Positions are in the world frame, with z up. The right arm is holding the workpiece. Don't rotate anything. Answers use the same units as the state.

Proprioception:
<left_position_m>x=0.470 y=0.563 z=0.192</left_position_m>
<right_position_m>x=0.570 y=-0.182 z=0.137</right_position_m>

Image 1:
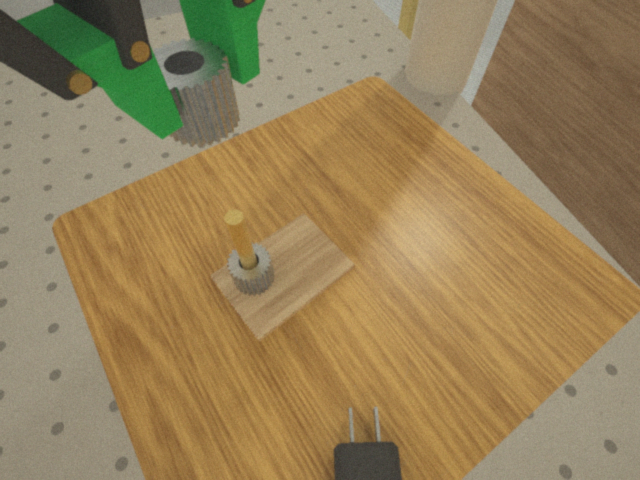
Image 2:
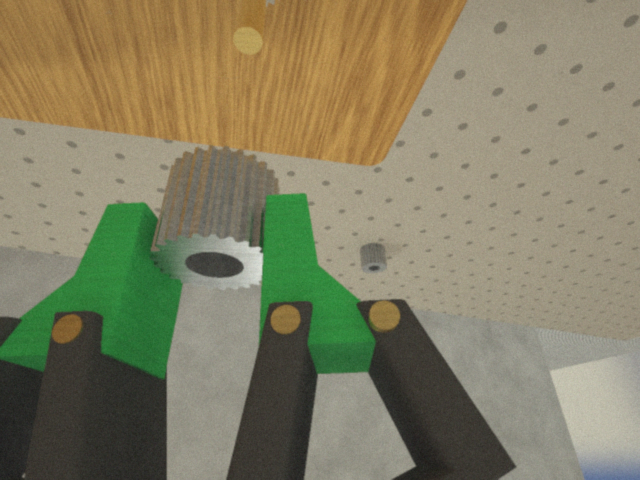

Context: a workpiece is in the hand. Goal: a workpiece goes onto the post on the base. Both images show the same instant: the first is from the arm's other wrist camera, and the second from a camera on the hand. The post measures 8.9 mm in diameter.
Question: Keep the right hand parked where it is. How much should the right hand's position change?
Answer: x=0.000 y=0.000 z=0.000
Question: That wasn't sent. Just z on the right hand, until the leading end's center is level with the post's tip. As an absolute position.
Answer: x=0.570 y=-0.182 z=0.081
